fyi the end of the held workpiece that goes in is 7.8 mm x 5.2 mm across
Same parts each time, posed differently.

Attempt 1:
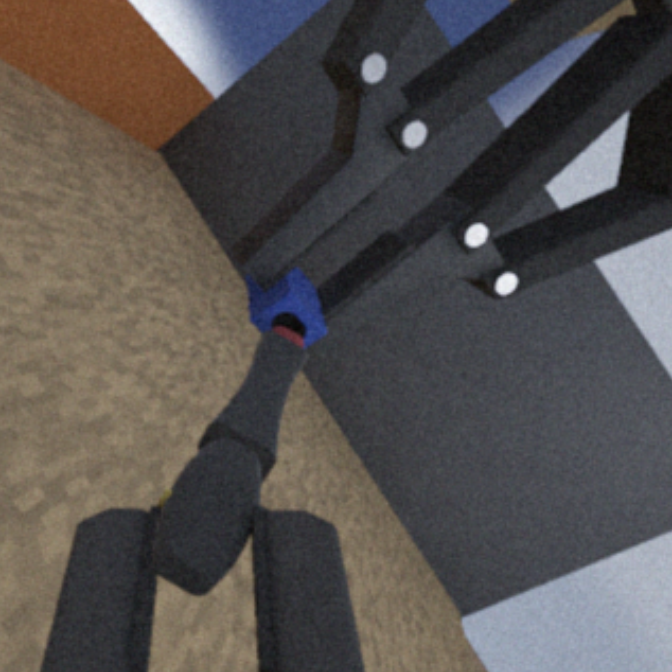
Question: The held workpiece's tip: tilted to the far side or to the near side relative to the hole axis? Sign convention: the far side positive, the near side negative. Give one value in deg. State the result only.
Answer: 17

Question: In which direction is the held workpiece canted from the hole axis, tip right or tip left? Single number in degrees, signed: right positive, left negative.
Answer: 10

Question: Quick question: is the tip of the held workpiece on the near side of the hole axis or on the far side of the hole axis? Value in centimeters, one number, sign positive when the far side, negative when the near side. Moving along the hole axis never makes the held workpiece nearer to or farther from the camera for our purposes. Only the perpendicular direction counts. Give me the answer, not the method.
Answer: 0.09
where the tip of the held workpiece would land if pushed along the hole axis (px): x=284, y=332

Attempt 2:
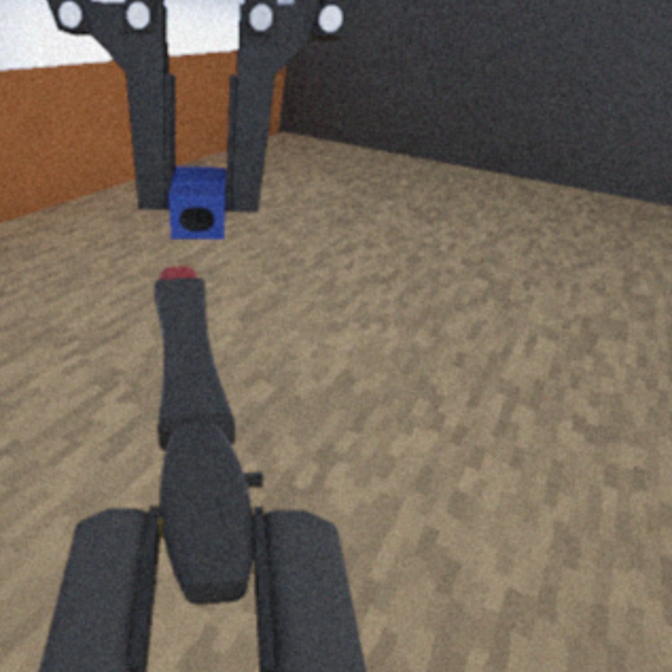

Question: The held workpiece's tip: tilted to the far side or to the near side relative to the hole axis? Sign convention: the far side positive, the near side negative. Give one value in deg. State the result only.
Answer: 6

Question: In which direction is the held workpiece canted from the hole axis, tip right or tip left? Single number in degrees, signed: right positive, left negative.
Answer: -6
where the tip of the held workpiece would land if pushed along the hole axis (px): x=188, y=219

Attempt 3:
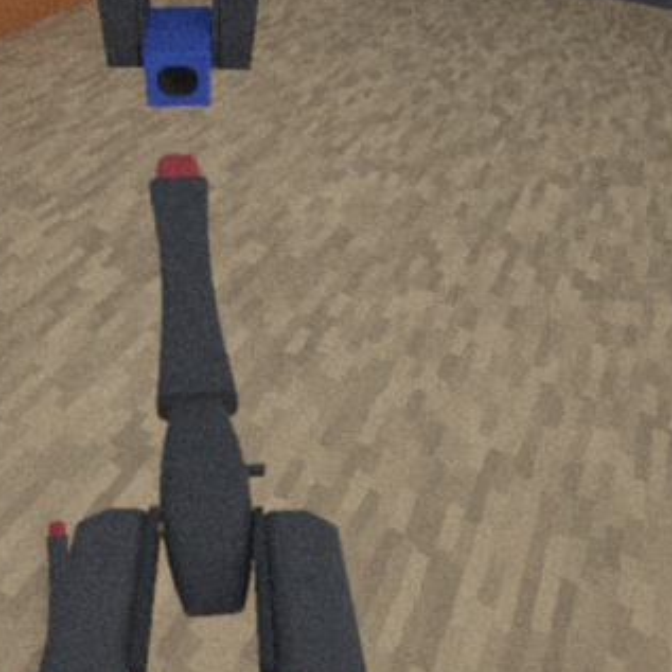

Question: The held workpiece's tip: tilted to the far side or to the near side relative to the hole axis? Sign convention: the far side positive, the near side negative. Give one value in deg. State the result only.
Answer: 1

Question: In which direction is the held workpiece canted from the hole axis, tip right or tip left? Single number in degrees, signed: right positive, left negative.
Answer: -5

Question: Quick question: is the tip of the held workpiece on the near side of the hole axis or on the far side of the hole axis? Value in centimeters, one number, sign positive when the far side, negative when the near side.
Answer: 0.06
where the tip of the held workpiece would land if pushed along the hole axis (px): x=183, y=85

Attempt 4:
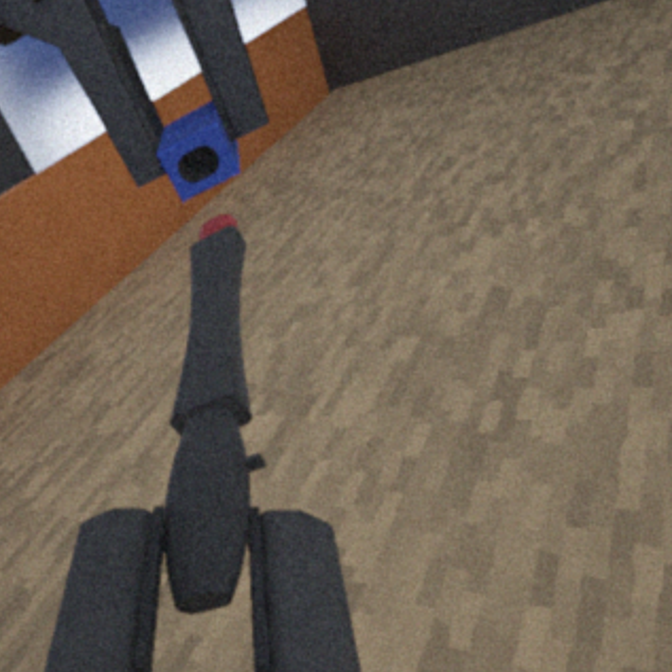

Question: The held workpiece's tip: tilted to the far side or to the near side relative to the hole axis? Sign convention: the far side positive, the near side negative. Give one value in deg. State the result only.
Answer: -4

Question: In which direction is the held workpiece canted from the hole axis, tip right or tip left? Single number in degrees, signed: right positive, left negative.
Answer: 0

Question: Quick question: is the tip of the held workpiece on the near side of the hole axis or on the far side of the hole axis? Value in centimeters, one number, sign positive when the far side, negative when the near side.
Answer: 0.82
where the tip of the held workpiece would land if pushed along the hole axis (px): x=219, y=205
